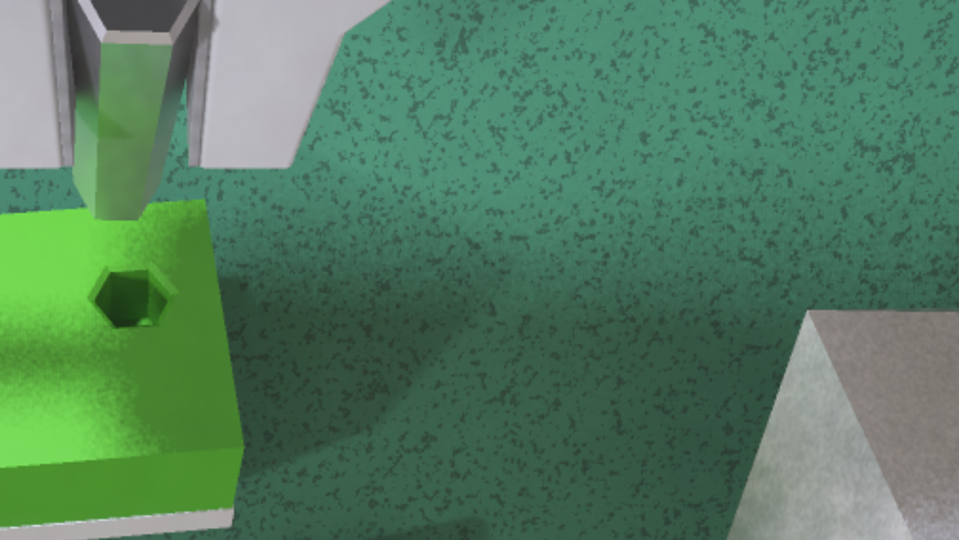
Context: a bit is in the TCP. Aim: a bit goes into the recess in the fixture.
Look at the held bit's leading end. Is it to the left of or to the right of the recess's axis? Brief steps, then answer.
Leading end at (116, 183), recess at (132, 294)
Gap along the axis ≈ 21.1 mm
Pushed straight in, it lands at (119, 296)
Its miss has a component of 13.4 px left
Scale that way ≈ 7.54 px/mm
Offset = 13.4 / 7.54 = 1.8 mm
Answer: Left

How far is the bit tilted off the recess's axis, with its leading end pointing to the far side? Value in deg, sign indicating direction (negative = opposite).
26

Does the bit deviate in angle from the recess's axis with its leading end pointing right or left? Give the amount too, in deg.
2° left
